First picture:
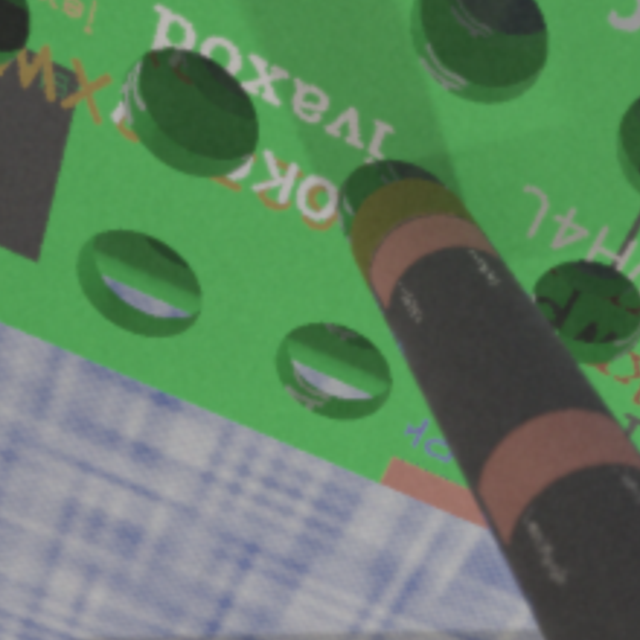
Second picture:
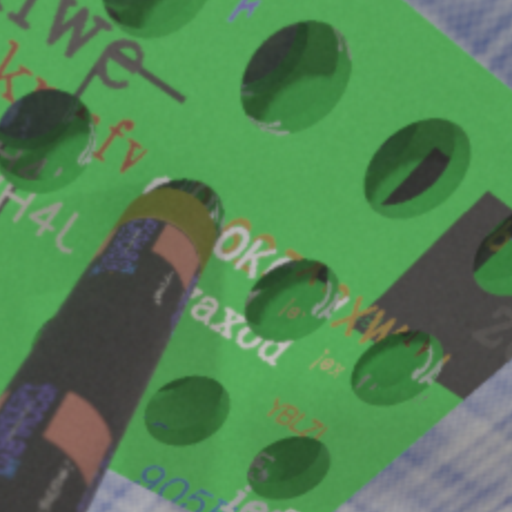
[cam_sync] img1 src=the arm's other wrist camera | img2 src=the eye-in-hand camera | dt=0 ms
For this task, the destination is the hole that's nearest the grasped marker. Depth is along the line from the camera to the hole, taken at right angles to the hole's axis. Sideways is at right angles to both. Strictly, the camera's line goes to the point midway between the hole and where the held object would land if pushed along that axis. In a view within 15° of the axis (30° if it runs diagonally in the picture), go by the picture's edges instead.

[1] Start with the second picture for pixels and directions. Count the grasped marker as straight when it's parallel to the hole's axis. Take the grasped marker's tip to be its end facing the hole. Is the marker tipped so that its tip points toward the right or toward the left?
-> Its tip points toward the right.
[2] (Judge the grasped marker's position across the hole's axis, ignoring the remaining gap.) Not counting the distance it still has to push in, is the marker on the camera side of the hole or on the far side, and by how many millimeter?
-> On the camera side, 2.0 mm.
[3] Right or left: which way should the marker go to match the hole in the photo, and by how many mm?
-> Right, 1.9 mm
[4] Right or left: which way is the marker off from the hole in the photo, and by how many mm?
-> Left, 1.9 mm
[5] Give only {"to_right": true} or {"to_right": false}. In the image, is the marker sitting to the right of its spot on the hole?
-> {"to_right": false}
